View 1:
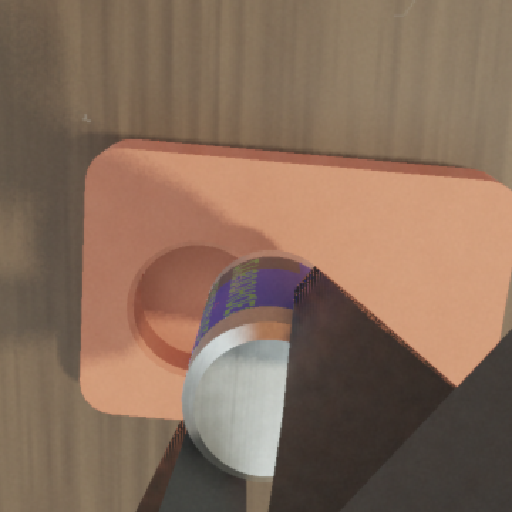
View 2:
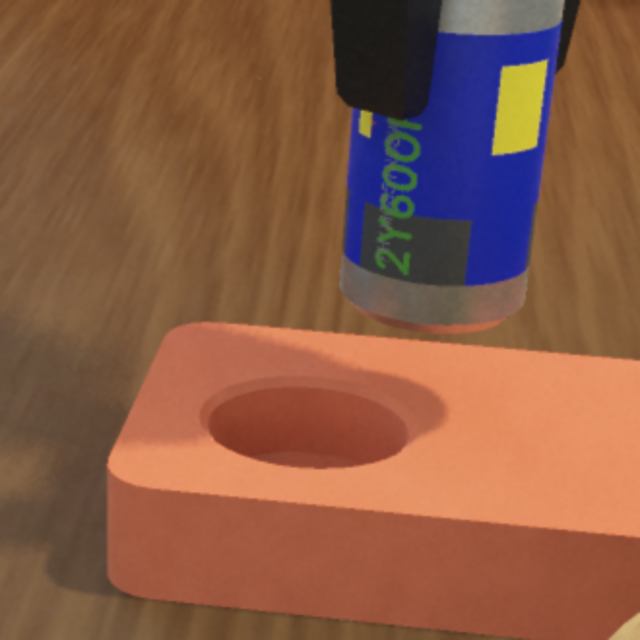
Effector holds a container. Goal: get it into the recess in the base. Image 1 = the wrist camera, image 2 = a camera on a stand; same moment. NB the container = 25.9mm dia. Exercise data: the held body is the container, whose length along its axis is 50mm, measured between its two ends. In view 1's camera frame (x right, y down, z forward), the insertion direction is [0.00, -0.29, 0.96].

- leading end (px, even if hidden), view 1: (271, 311)
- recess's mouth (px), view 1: (198, 311)
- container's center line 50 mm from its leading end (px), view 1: (267, 409)
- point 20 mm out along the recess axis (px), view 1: (190, 340)
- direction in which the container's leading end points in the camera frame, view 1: [0.00, -0.29, 0.96]
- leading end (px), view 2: (430, 304)
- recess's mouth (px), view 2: (308, 419)
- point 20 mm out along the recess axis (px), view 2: (317, 287)
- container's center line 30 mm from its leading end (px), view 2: (452, 89)
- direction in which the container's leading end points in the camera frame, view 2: [-0.04, 0.87, 0.50]
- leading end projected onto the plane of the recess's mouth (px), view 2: (419, 411)
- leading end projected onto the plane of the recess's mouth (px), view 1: (272, 288)

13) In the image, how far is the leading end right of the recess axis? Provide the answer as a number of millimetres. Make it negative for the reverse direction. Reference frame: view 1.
15

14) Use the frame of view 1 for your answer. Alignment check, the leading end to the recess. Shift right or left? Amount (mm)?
left, 15 mm

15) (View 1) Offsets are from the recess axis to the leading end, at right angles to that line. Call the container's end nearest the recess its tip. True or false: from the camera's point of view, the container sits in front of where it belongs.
True

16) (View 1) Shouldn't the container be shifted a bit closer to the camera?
No
